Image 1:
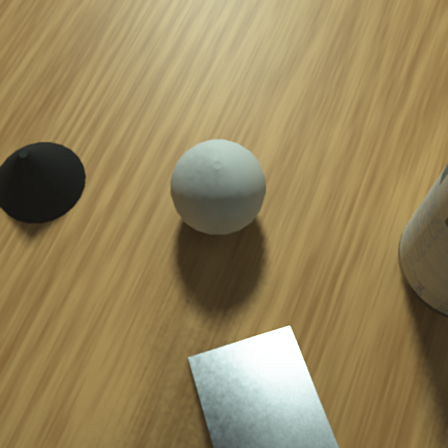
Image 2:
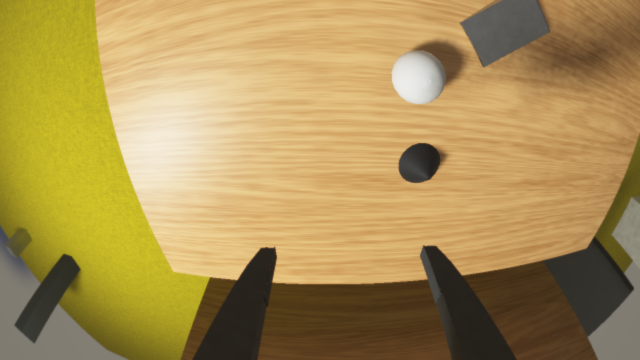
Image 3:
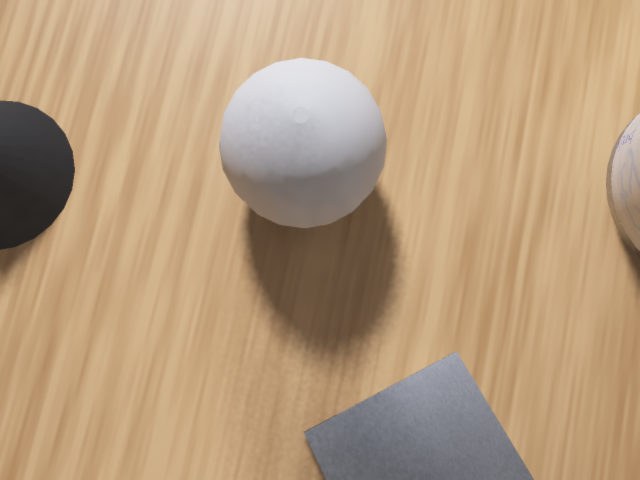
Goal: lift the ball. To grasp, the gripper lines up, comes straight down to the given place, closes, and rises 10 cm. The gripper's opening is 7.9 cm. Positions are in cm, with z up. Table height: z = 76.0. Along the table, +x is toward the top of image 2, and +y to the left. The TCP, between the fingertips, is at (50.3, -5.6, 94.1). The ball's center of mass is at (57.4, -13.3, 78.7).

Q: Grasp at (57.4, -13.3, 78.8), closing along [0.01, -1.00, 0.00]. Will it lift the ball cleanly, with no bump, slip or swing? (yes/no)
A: yes
